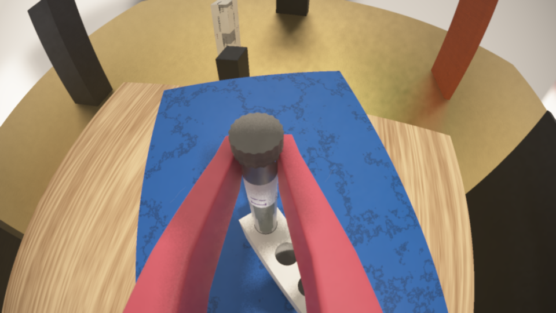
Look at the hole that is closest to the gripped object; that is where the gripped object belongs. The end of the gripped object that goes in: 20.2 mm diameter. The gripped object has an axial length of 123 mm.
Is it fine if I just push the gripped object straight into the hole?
Yes. It's lined up and straight, so guide it straight in.
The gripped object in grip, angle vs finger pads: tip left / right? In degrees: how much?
right, 0.1°
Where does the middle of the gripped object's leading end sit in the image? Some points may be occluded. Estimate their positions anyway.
[265, 223]
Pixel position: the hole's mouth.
[265, 223]
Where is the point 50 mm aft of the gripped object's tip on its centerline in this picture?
[263, 200]
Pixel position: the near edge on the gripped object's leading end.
[266, 232]
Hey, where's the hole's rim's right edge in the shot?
[277, 222]
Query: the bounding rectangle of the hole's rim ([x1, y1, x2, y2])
[254, 212, 277, 234]
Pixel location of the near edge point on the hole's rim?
[267, 234]
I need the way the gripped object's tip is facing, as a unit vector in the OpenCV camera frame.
[-0.02, 0.59, 0.81]
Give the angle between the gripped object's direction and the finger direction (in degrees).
67.2°
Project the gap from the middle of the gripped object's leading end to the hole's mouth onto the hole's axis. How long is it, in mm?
Can't tell exactly from this far: roughly 0 to 13 mm. A closer look would settle it.
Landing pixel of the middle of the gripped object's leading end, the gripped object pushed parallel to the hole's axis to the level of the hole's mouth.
[265, 223]
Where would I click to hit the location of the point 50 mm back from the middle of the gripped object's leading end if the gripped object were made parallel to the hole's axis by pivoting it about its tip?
[263, 200]
